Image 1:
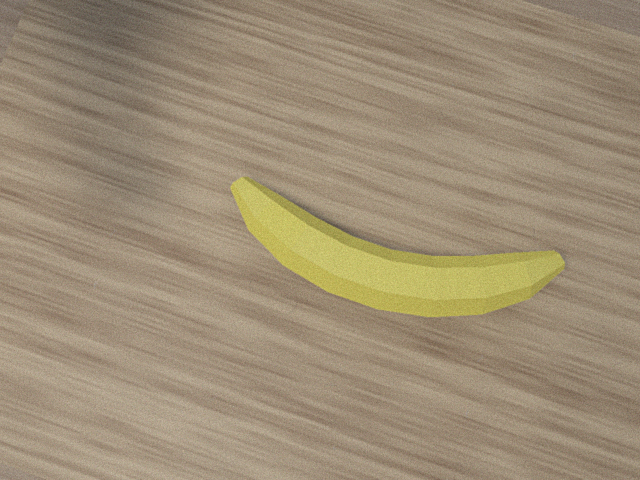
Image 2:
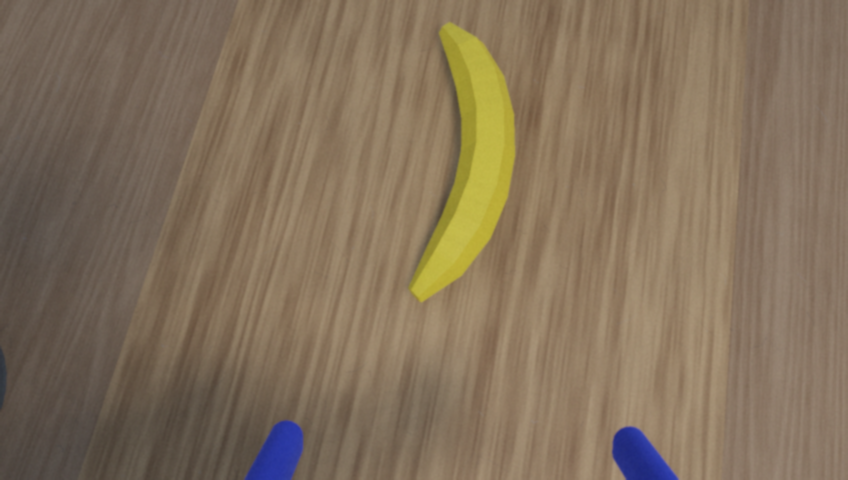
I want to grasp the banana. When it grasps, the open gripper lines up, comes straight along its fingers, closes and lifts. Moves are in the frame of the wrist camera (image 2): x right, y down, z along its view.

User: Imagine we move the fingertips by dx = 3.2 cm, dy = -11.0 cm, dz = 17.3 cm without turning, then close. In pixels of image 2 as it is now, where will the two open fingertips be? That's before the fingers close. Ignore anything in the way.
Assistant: (424, 131) and (576, 134)

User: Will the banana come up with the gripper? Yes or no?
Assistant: Yes
